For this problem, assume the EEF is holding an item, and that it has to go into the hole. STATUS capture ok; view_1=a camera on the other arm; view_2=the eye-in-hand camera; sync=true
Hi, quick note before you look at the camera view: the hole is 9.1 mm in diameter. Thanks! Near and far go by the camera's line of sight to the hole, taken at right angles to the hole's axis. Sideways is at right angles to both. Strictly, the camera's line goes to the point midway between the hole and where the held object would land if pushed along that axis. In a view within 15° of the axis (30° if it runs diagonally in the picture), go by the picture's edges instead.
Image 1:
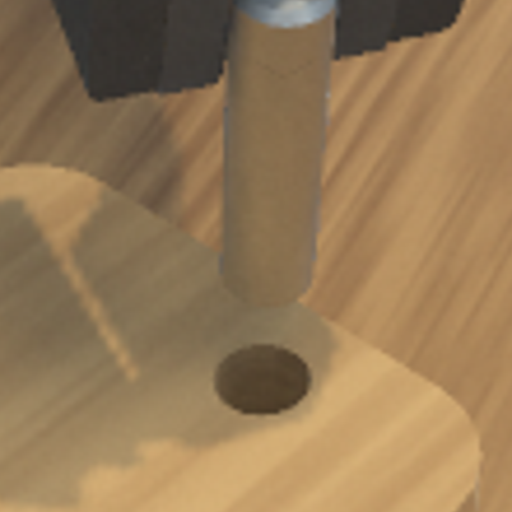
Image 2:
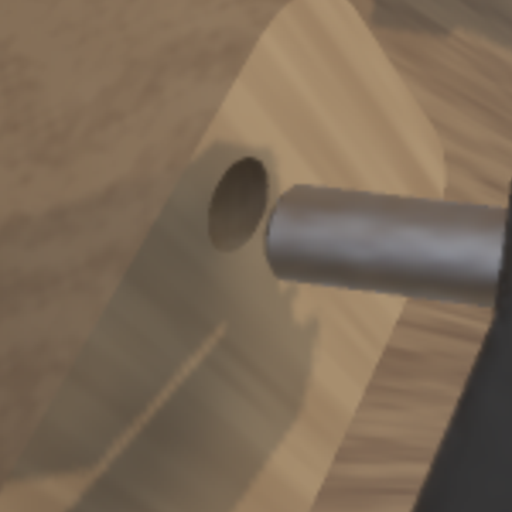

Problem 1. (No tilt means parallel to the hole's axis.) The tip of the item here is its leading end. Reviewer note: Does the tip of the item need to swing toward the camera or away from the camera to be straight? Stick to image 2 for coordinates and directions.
The tip needs to swing 5° away from the camera.

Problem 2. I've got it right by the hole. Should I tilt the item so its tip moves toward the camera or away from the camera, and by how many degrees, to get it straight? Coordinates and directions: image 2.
Tip away from the camera, 5°

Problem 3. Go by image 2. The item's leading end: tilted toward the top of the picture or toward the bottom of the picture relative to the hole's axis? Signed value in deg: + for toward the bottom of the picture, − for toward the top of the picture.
6

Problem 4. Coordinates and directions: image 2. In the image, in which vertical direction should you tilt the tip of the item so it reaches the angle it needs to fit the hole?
Up

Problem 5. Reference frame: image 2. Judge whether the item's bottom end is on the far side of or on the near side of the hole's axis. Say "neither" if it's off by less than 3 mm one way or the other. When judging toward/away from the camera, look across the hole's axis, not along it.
near side

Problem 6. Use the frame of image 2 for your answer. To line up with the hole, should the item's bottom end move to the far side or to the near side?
far side
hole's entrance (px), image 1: [262, 379]
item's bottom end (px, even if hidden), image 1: [266, 276]
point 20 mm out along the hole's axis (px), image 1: [255, 216]
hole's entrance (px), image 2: [238, 204]
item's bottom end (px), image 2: [283, 230]
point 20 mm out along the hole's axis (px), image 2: [422, 249]
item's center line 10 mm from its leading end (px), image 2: [386, 243]
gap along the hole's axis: 8.5 mm
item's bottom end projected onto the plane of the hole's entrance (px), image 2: [206, 211]
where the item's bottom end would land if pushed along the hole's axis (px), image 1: [268, 342]

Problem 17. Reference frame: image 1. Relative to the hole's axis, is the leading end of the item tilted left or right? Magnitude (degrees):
left, 4°

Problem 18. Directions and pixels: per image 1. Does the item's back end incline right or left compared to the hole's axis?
right
